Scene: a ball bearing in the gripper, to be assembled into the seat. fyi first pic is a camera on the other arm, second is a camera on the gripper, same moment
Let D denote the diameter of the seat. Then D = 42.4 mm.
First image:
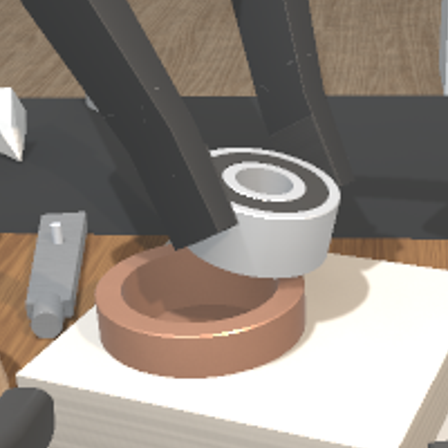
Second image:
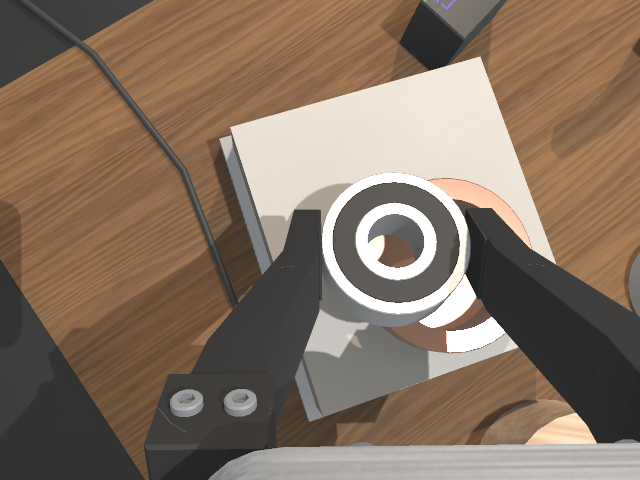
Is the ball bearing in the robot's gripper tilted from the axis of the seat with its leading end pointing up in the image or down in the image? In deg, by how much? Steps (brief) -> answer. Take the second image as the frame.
Leading end at [388, 259]
10 mm back along its center line: [392, 249]
If it were straight, that would be at [396, 255]
The difference has a component of 7.4 px up in the image
At about 3.45 px/mm, that's 7.4 / 3.45 = 2.1 mm
Its tail end leans asin(2.1 / 10) = 12° that way, so its leading end points down in the image
So: 12° down
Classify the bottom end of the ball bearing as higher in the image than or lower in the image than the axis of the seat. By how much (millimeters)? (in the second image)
8.0 mm higher
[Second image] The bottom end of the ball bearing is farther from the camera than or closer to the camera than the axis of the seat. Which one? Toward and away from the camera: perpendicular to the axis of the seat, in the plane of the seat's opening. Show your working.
The second image: leading end at [388, 259], seat at [450, 263]
The first image: leading end at [253, 238], seat at [199, 284]
Let g be the gap along the axis, d the offset away from the second image's camera, and s the offset downward in the second image
s ≈ -8.0 mm
In the second image it looks -17.2 mm out along the axis: 0.32 g + 0.95 d + 0.06 s = -17.2
In the first image it looks 11.5 mm out along the axis: 0.89 g - 0.41 d + 0.2 s = 11.5
Solving: g = 5.7 mm, d = -19.5 mm
So: closer
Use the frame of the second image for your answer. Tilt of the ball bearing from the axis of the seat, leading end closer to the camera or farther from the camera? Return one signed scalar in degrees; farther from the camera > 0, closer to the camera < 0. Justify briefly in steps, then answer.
Leading end at [388, 259]
10 mm back along its center line: [392, 249]
If it were straight, that would be at [396, 255]
The difference has a component of 0.6 px closer to the camera
At about 3.36 px/mm, that's 0.6 / 3.36 = 0.2 mm
Its tail end leans asin(0.2 / 10) = 1° that way, so its leading end points farther from the camera
So: 1
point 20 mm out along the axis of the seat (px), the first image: [194, 215]
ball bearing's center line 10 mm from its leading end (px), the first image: [259, 206]
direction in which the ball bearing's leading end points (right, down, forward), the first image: [-0.17, 0.82, 0.54]
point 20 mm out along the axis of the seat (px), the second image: [472, 257]
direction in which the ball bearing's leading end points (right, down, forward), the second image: [-0.01, 0.32, 0.95]
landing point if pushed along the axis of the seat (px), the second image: [384, 260]
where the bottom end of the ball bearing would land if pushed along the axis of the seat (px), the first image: [254, 257]
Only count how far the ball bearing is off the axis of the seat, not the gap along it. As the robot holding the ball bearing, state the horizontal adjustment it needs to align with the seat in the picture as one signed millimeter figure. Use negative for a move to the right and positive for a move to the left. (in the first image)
+15.3 mm
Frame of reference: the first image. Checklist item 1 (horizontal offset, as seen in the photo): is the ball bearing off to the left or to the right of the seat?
Right
